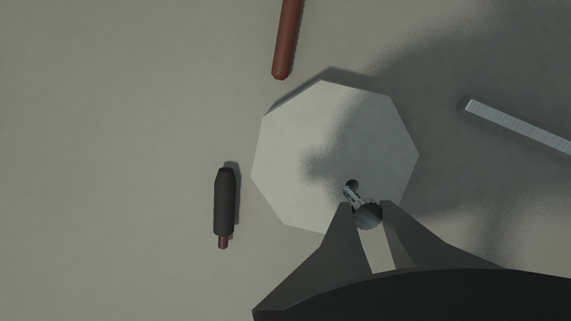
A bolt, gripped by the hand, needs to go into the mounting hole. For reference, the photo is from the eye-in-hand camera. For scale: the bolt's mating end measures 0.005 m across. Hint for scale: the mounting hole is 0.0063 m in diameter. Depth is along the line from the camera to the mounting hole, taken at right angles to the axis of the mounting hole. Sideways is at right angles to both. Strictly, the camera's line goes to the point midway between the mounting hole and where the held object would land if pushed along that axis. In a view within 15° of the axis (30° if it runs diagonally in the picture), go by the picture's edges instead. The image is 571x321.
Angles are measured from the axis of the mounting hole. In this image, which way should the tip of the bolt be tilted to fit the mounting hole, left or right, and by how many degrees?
Right, 10.6 degrees
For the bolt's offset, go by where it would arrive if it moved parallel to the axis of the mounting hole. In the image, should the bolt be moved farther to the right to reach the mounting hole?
Yes
